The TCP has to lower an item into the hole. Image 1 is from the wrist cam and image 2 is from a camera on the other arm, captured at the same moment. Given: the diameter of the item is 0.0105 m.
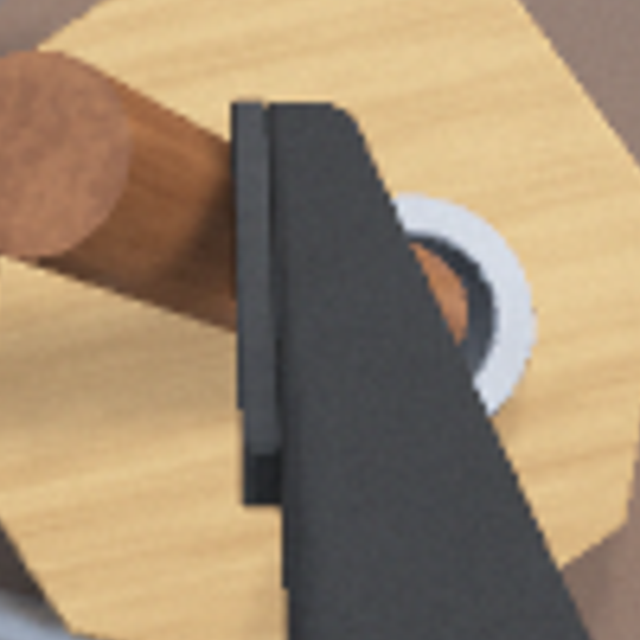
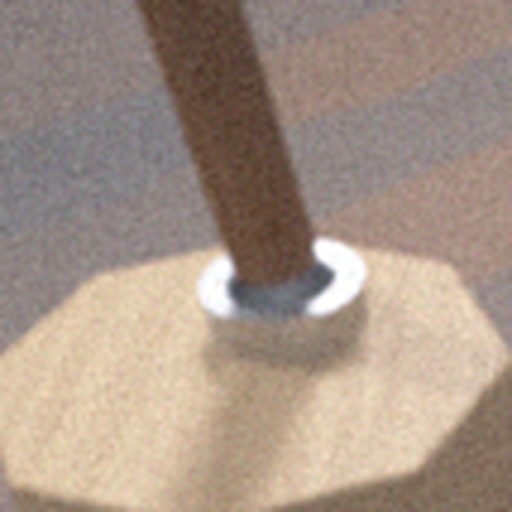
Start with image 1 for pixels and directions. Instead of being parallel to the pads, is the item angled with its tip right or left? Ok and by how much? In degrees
right, 18.8°

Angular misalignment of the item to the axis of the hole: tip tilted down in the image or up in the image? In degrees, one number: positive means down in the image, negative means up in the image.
1.9

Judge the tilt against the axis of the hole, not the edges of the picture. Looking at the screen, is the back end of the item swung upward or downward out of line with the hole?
upward

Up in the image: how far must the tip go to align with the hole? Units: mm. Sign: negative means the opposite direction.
0.0

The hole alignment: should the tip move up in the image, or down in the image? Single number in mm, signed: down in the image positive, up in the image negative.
0.0
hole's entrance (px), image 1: (408, 318)
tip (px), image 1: (398, 314)
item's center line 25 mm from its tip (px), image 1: (307, 274)
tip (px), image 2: (274, 258)
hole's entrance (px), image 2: (281, 279)
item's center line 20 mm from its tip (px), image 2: (226, 112)
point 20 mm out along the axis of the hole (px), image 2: (250, 119)
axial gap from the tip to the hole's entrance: 3.2 mm
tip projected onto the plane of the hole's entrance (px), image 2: (279, 282)
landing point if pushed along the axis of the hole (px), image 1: (401, 317)

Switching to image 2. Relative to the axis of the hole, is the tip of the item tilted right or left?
right

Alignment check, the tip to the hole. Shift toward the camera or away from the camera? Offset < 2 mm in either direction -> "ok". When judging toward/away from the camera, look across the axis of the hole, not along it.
ok
